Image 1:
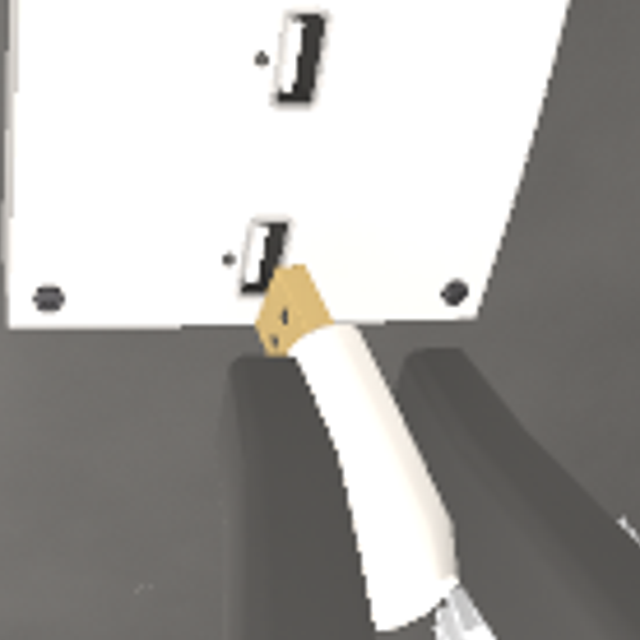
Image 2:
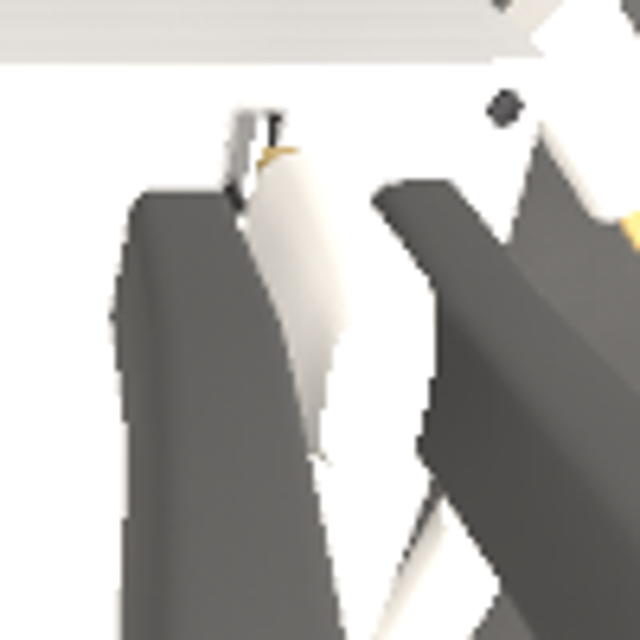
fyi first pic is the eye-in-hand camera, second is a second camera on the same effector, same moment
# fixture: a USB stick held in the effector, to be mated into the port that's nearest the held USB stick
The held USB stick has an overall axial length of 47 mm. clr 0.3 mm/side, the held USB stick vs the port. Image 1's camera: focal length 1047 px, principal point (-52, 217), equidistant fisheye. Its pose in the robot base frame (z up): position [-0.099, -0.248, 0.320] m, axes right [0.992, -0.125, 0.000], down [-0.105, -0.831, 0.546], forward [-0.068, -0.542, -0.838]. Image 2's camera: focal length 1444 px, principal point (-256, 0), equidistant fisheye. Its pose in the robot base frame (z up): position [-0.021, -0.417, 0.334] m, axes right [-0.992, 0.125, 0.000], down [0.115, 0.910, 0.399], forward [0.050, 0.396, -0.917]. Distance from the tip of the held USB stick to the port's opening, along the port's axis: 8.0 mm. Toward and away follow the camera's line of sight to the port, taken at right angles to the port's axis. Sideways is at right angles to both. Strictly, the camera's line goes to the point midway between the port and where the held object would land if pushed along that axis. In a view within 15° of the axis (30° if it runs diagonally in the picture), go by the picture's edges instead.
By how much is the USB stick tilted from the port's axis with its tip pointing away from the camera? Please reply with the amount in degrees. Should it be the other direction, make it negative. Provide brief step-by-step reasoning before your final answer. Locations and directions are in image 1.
If it were straight, the USB stick would be seen about 41° from end-on
It's seen about 58° from end-on
Its back end leans 58 - 41 = 17° away from the camera, so its tip points towards the camera
Final answer: -17

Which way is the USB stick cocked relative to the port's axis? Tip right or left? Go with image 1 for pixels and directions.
left

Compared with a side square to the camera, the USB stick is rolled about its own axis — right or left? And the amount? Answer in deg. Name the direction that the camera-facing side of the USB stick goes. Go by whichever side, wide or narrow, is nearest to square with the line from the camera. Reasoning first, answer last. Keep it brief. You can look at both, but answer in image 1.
Across its tip, its midline runs from (264, 296) to (293, 291)
Square to the camera, that would run from (264, 301) to (293, 286)
So it's rolled about 30° right
Final answer: right, 30°
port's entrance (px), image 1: (264, 258)
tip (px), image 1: (279, 293)
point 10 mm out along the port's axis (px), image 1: (282, 302)
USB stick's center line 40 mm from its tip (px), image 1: (395, 555)
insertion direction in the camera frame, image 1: [0.00, -0.55, 0.84]
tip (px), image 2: (273, 201)
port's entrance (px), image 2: (250, 163)
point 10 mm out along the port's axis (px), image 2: (279, 212)
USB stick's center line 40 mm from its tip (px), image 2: (358, 357)
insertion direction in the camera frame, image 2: [0.00, -0.40, 0.92]
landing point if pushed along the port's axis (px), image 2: (250, 163)
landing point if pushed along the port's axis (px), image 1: (264, 259)
